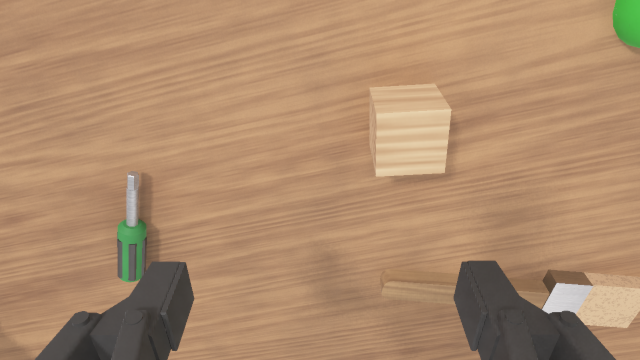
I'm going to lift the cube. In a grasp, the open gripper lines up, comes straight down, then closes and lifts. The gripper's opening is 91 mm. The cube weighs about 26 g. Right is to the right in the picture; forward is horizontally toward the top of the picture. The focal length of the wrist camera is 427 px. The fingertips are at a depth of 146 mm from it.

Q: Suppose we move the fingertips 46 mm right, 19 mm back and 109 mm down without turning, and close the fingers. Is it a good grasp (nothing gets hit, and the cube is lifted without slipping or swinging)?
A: No.

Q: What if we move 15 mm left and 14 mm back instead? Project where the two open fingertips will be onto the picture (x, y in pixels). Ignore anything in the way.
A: (155, 308) and (407, 308)

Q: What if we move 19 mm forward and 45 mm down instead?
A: (211, 164) and (435, 164)

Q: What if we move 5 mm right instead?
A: (205, 280) and (471, 279)

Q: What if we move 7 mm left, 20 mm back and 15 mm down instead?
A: (192, 288) and (421, 288)

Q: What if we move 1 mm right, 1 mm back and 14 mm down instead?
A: (204, 254) and (449, 253)

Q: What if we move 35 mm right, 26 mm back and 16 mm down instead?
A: (298, 299) and (522, 298)
